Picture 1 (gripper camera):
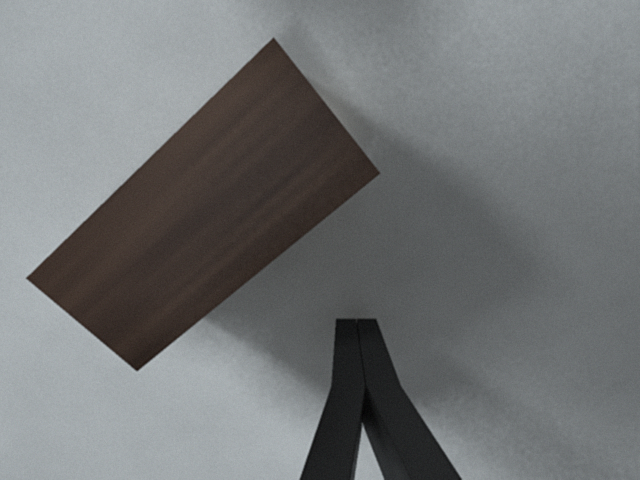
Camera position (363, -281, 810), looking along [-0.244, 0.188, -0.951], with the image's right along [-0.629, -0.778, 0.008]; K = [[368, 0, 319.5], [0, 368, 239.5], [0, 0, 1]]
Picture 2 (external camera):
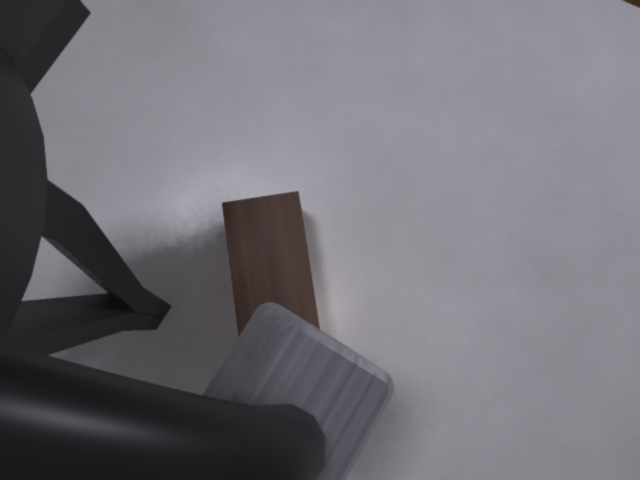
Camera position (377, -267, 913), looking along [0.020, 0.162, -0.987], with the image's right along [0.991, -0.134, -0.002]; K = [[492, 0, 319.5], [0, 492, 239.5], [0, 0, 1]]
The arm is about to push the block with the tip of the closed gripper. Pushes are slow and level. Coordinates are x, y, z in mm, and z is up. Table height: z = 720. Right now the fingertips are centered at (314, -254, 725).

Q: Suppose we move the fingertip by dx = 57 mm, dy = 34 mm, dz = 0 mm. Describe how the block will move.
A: It slides, and turns clockwise by about 35° (seen from above).
